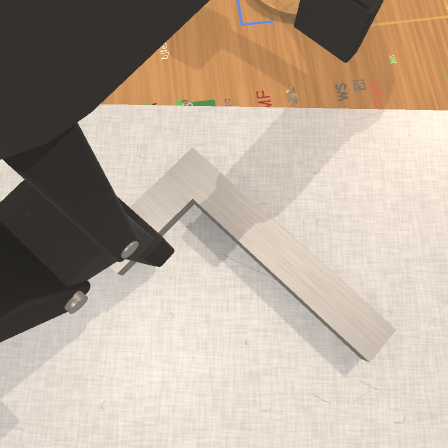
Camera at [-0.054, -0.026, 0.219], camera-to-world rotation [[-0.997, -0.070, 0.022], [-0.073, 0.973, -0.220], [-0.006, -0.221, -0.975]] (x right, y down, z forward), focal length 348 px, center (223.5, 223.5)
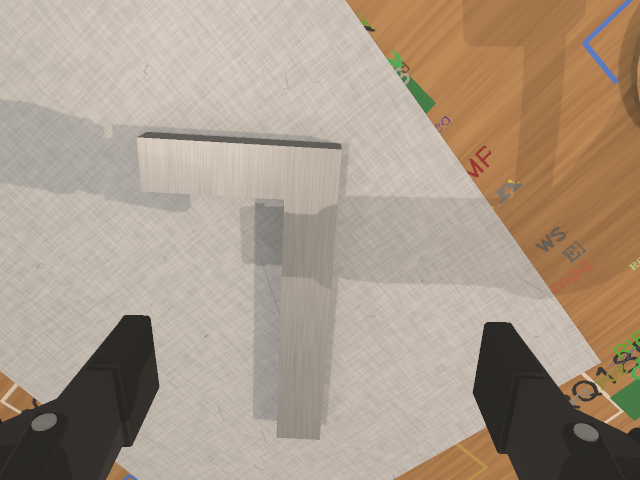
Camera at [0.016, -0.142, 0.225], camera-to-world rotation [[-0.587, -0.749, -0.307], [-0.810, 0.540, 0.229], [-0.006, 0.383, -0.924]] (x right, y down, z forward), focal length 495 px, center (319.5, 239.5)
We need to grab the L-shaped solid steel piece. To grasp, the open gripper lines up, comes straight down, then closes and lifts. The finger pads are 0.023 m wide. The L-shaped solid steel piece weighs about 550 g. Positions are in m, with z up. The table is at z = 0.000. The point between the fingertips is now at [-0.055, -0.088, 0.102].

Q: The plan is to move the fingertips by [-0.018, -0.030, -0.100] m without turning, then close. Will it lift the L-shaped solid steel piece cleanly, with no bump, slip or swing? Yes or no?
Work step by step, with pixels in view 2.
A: Open fingertips: [291, 225] and [491, 229]
Their height above the table: 0.002 m
Way in: a finger hits the L-shaped solid steel piece at [283, 207].
Answer: No
